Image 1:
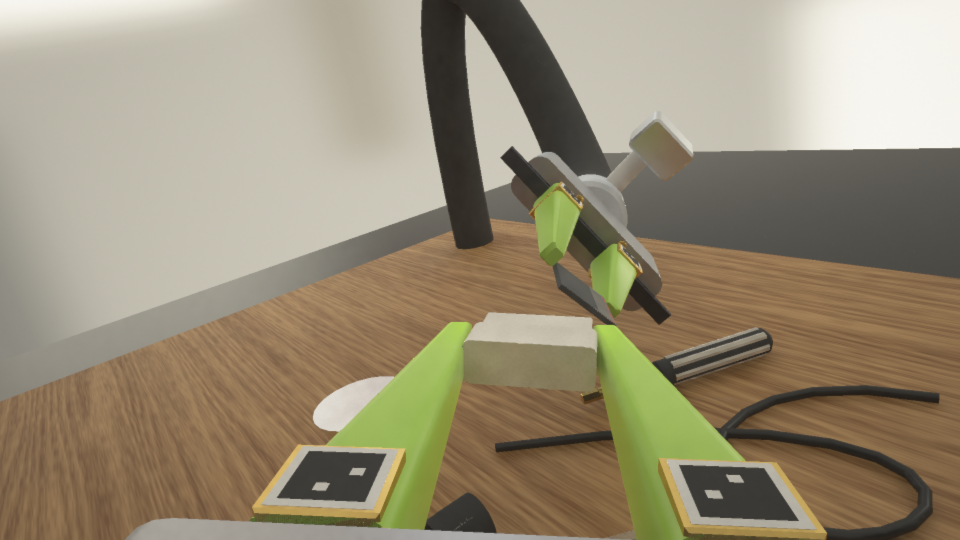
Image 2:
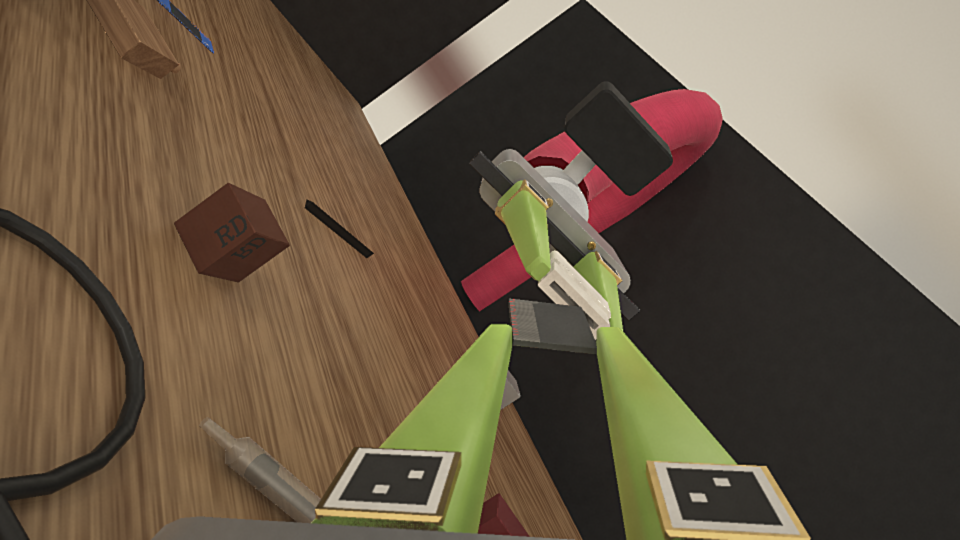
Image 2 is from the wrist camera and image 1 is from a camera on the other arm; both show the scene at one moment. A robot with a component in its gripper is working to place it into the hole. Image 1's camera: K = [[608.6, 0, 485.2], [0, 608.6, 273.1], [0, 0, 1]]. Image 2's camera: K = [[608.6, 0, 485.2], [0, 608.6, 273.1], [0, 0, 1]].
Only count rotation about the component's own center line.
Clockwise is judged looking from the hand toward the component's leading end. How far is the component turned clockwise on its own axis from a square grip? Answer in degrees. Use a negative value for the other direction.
8
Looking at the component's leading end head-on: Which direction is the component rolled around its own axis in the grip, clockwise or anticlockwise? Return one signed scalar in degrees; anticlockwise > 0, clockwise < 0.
8
